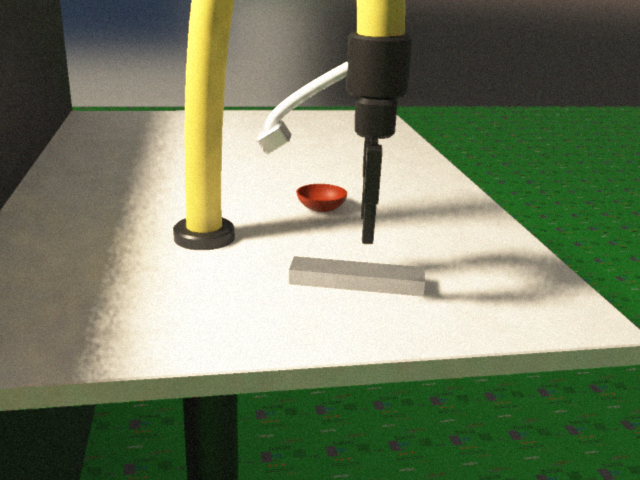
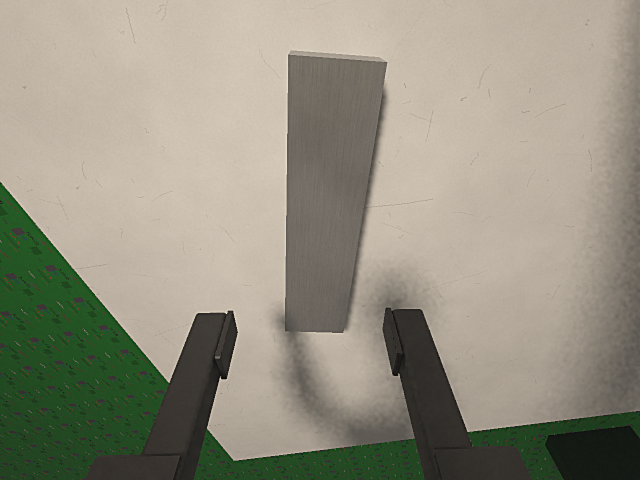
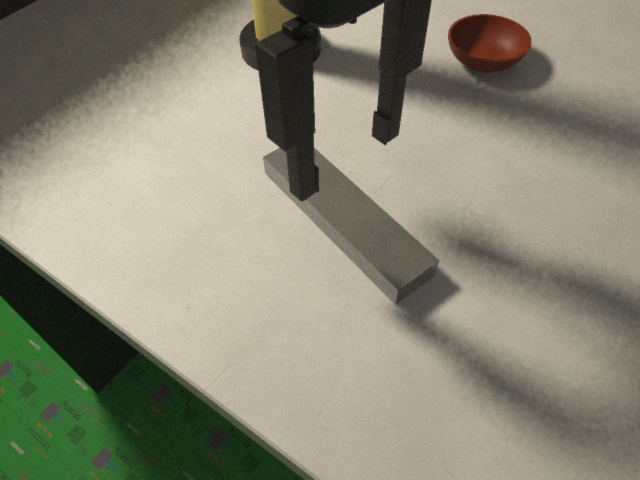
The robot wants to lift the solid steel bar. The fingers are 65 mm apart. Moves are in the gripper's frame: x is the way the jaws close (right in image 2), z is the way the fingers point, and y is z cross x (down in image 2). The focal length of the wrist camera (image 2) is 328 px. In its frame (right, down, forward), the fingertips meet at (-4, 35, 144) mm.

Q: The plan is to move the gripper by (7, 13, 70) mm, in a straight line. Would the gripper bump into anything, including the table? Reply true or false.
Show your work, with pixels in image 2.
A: Path of the gripper's tip: (309, 319) to (322, 249)
Height above the table: 81 mm to 11 mm
Nothing is in the way.
Answer: false
